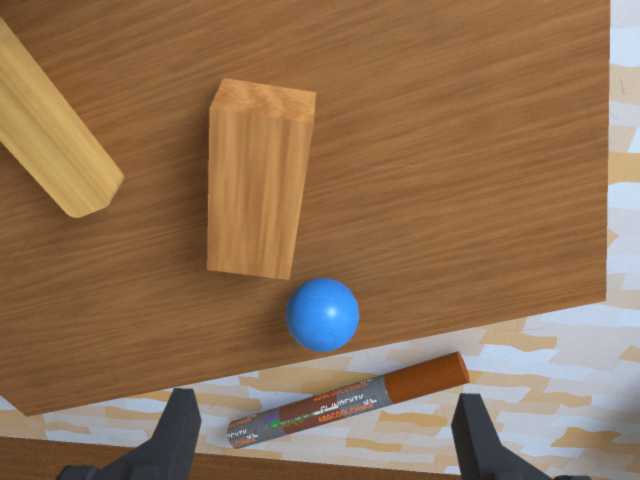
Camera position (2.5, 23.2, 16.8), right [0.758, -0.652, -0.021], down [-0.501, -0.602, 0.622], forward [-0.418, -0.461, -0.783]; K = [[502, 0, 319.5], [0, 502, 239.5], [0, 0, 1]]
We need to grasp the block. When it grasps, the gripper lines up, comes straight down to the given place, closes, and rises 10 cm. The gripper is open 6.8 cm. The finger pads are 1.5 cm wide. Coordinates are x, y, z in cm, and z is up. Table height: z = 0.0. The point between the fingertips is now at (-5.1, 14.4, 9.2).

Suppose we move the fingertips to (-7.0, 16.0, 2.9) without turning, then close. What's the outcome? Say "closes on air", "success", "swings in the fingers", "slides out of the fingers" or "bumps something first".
closes on air

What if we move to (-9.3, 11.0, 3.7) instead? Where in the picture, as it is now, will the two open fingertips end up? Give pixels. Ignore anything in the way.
(220, 363) and (384, 366)

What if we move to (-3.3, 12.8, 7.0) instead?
(293, 343) and (522, 347)

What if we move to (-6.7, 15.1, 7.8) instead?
(152, 372) and (385, 376)

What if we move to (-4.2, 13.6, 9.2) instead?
(243, 405) and (502, 410)
